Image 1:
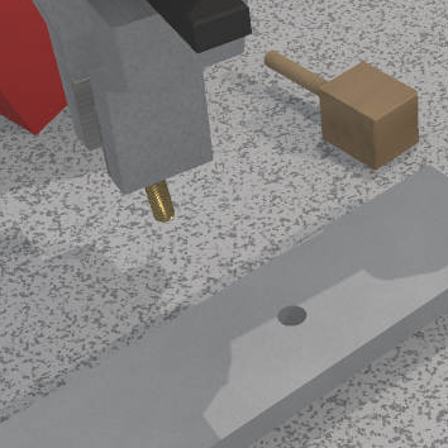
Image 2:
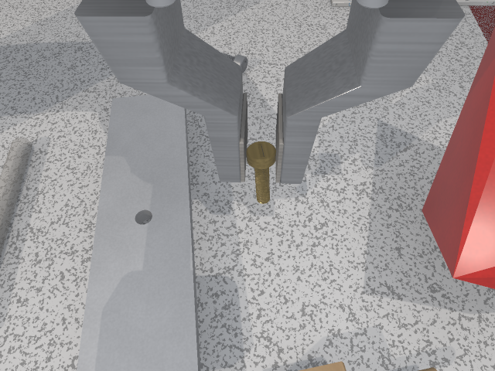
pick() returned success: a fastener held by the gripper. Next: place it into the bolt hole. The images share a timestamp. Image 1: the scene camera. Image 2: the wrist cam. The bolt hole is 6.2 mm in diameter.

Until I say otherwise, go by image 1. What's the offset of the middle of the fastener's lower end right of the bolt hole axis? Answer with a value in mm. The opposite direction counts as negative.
-23.9
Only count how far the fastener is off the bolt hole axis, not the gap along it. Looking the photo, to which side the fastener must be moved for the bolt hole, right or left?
Right
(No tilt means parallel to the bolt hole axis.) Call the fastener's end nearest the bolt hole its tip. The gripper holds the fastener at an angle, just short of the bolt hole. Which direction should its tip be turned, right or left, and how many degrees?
Left, 4 degrees
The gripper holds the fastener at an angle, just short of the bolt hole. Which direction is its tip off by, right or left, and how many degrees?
Right, 4 degrees
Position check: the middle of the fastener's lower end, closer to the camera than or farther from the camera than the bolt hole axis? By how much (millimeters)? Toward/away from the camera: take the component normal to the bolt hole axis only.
36.6 mm farther
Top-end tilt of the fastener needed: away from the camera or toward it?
The top end needs tilting 5° away from the camera.
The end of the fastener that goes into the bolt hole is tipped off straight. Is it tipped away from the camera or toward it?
away
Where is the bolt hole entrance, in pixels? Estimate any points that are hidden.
(292, 315)
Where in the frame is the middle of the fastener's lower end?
(164, 214)
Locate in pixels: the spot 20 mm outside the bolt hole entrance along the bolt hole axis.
(284, 244)
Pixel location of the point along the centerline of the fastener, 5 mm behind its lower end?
(159, 199)
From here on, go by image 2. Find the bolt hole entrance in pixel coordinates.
(143, 217)
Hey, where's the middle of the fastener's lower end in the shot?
(263, 199)
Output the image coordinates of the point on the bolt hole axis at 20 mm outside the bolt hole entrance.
(127, 184)
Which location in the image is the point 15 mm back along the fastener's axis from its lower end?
(261, 170)
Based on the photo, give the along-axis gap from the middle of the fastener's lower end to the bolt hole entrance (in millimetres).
1.4
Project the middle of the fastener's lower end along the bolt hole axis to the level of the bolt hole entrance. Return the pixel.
(263, 201)
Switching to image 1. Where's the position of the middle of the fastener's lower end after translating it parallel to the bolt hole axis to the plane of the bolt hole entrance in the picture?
(165, 219)
